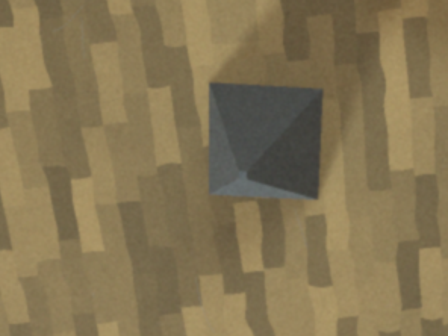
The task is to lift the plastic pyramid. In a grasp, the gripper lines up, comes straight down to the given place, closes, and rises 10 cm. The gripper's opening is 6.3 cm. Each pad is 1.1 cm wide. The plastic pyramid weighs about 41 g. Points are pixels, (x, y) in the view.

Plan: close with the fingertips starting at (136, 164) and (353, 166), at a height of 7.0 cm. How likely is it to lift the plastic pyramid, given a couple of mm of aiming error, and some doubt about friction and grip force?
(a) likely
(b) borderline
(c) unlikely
b
